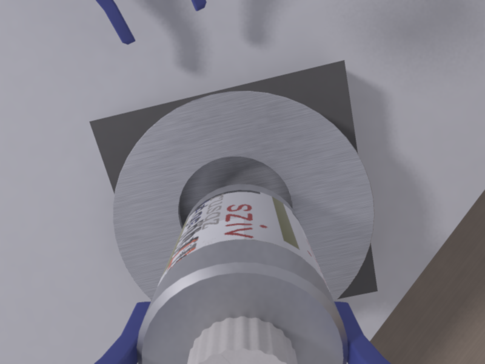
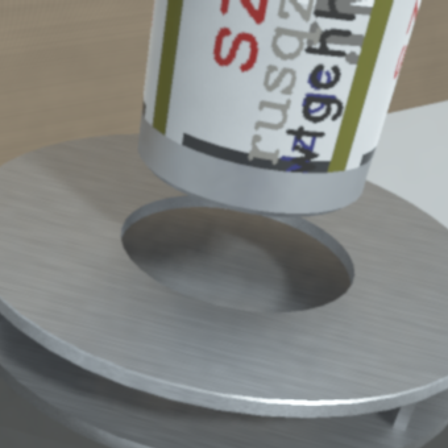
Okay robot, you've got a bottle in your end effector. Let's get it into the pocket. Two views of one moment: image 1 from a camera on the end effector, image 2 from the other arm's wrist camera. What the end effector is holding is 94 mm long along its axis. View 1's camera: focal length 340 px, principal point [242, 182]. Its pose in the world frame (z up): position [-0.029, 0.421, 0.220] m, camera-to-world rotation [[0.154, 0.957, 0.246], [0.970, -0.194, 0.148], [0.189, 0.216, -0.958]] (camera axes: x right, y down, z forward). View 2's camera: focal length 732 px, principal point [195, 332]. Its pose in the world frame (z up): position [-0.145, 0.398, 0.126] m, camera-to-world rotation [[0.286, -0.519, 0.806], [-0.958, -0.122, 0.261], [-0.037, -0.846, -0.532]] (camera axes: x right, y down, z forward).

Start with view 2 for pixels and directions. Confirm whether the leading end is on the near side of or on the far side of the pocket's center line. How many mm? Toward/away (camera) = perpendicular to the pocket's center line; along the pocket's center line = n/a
far side, 8.6 mm
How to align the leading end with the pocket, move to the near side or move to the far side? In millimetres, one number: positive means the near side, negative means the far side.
8.6
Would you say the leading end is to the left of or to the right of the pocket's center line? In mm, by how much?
left, 1.4 mm
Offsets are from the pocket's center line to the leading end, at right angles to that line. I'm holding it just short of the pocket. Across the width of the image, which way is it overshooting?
To the left.
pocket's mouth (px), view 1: [235, 212]
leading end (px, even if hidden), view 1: [242, 240]
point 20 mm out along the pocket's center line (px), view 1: [234, 226]
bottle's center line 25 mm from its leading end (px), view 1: [242, 263]
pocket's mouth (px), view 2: [238, 246]
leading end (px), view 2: [249, 168]
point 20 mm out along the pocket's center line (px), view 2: [252, 179]
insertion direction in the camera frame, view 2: [-0.15, 0.81, 0.56]
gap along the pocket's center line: 19.5 mm
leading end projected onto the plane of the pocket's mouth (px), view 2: [236, 232]
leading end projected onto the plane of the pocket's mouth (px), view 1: [242, 225]
